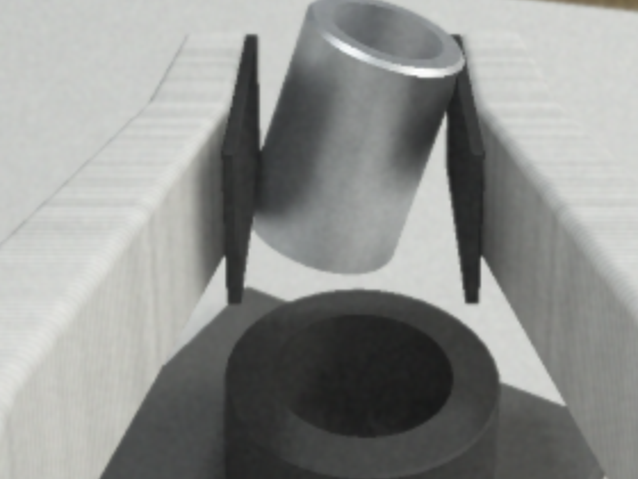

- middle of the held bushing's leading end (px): [320, 223]
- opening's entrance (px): [362, 371]
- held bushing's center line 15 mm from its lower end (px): [355, 123]
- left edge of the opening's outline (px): [272, 368]
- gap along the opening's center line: 21 mm
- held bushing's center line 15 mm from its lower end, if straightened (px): [322, 119]
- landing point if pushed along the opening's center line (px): [316, 360]
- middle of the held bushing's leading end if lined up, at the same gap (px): [368, 234]

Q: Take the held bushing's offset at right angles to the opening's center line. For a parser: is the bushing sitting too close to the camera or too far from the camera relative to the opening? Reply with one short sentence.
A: It is too far from the camera.

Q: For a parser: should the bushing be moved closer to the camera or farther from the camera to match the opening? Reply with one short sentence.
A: It should be moved closer to the camera.

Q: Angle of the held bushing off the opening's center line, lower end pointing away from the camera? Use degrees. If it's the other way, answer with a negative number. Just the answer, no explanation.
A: -1

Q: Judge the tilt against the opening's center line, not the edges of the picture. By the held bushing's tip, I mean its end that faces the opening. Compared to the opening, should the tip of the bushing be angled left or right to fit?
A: Right.

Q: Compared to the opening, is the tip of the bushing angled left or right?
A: Left.

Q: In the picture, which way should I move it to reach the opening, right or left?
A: right

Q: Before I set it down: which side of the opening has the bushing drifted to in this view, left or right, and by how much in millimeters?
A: Left, 6 millimeters
